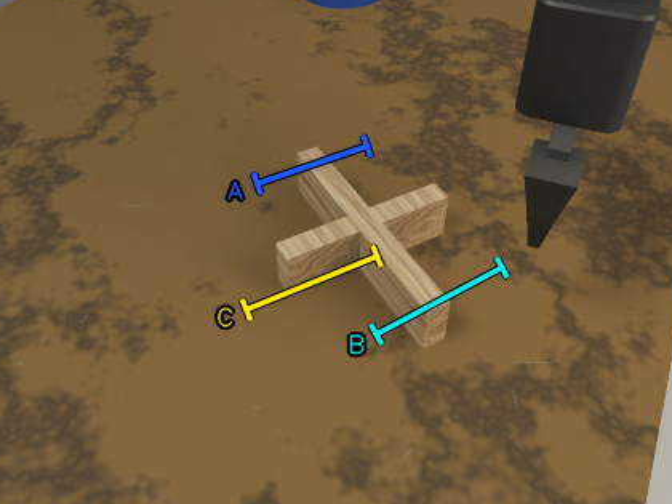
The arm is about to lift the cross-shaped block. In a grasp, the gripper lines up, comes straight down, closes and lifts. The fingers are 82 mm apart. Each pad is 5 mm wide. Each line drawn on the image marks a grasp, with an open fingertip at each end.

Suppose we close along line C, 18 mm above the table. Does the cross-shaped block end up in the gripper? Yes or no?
No
